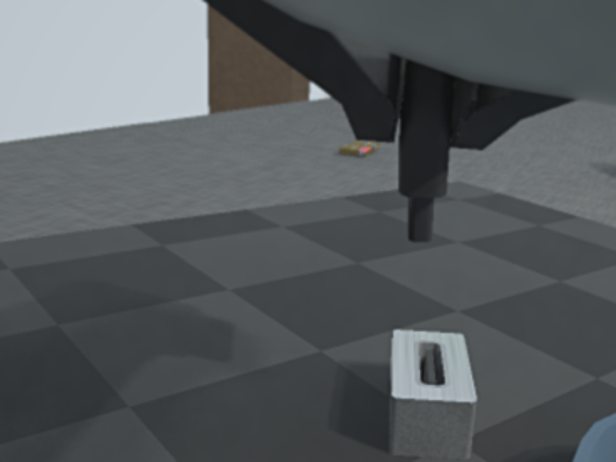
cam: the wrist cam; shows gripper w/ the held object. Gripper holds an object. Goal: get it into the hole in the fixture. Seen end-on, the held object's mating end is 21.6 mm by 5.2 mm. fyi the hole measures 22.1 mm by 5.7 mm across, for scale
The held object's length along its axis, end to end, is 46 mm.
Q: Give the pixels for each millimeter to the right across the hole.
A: 4.2

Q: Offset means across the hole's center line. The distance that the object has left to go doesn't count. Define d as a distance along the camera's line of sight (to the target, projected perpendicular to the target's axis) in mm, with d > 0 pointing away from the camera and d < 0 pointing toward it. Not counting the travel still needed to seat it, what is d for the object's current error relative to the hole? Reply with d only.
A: 1.5

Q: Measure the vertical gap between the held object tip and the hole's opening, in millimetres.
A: 34.2 mm

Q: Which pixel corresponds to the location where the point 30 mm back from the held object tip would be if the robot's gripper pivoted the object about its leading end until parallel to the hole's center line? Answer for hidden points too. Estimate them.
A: (429, 84)

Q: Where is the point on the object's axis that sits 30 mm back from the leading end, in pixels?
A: (424, 89)

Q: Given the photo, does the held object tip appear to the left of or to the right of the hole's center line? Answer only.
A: Left

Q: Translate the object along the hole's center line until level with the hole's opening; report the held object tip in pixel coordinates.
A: (408, 357)

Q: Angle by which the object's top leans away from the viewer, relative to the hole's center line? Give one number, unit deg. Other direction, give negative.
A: -10.7

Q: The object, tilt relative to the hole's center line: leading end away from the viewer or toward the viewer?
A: Away

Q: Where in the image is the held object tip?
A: (418, 220)

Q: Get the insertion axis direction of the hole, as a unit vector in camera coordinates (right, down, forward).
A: [-0.06, 0.95, 0.30]

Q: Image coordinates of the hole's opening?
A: (431, 362)

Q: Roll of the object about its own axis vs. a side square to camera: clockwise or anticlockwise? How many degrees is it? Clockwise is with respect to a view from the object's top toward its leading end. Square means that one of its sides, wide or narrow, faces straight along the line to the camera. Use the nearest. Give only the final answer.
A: Anticlockwise, 2.7°

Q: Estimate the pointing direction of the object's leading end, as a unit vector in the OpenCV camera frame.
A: [-0.02, 0.88, 0.47]

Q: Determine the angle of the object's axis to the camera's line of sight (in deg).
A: 63.7°
